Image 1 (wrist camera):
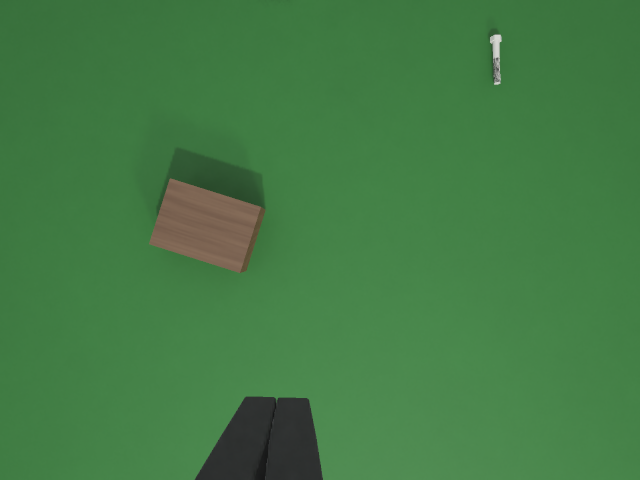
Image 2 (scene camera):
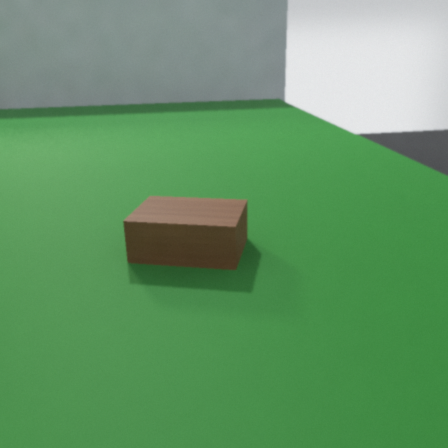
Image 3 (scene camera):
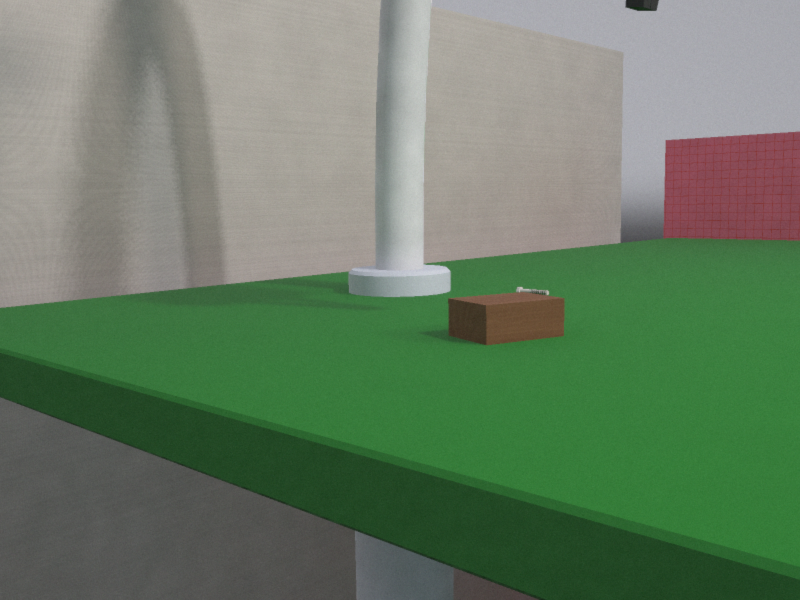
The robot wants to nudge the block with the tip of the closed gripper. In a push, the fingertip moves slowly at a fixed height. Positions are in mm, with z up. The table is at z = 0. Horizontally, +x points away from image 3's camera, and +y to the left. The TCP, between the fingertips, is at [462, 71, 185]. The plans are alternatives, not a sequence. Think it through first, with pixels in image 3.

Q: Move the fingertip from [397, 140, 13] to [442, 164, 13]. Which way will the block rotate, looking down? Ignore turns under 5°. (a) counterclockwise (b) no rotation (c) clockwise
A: Center of mass: [505, 317]
Path: [537, 330] to [481, 318]
Looking along the push, its line passes 21 mm left of the center of mass.
Pushing on the left turns it clockwise.
Answer: c

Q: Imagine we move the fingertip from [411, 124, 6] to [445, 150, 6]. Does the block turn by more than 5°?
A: Center of mass: [505, 317]
Path: [561, 338] to [504, 329]
Looking along the push, its line passes 9 mm left of the center of mass.
Pushing on the left turns it clockwise.
Answer: Yes.

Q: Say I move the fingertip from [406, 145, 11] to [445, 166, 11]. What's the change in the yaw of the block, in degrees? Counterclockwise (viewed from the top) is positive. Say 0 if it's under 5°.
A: Center of mass: [505, 317]
Path: [524, 332] to [477, 321]
Looking along the push, its line passes 22 mm left of the center of mass.
Pushing on the left turns it clockwise.
Answer: -32
